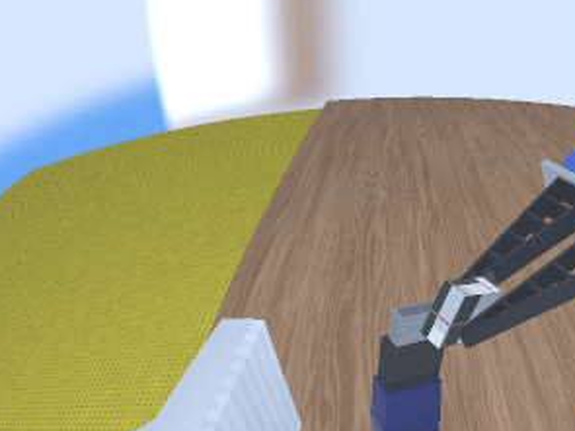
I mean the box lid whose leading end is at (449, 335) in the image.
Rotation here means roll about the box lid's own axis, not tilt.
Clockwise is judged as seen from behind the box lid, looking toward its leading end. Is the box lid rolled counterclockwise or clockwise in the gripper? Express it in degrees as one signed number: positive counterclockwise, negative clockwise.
15
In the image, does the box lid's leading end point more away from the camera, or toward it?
away
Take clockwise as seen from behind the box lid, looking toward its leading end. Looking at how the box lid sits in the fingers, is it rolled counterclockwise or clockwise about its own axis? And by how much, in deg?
counterclockwise, 15 degrees
